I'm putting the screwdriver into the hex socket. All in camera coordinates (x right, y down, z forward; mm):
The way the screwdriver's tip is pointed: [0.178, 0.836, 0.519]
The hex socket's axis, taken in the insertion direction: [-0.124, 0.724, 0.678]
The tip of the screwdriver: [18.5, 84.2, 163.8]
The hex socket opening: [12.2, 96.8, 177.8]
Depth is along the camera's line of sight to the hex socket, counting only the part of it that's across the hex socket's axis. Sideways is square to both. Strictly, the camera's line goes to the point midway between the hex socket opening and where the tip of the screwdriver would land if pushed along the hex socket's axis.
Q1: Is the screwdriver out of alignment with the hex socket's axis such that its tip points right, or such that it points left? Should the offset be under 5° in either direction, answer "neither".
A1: Right
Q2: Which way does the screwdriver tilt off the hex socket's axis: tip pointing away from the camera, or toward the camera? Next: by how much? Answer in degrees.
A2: Toward, 1°
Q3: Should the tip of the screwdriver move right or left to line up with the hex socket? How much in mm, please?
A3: Left, 4.2 mm
